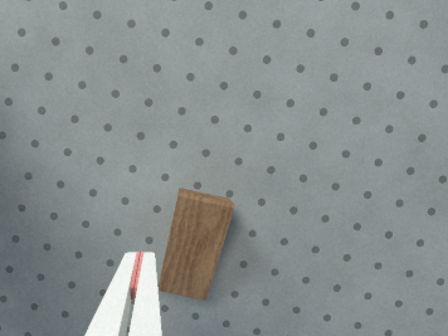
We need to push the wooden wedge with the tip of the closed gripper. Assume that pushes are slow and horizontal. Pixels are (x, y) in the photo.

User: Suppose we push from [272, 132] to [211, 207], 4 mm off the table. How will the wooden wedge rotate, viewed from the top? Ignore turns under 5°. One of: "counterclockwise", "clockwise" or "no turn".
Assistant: no turn
